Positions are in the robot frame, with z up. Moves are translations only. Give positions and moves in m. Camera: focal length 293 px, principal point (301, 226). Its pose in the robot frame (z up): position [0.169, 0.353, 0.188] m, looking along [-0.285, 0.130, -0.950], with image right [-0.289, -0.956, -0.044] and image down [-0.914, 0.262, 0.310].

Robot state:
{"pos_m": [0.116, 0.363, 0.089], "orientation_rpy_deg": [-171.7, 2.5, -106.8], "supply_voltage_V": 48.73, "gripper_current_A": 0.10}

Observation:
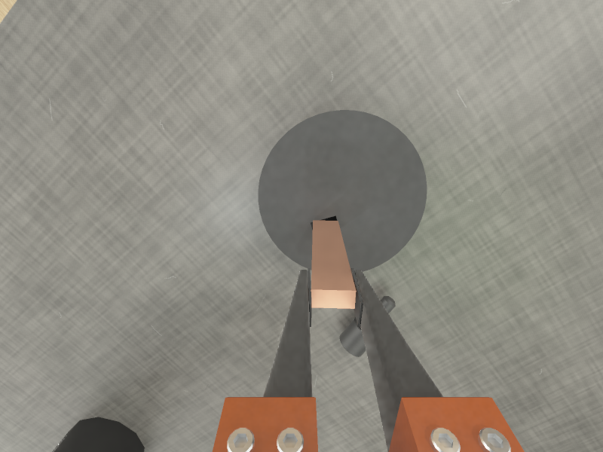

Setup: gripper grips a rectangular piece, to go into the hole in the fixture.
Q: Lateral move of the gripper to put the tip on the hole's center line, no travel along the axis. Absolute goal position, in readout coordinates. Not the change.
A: [0.116, 0.363, 0.089]
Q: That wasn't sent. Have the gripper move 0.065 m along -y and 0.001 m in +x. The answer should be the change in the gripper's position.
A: [0.001, -0.065, 0.000]
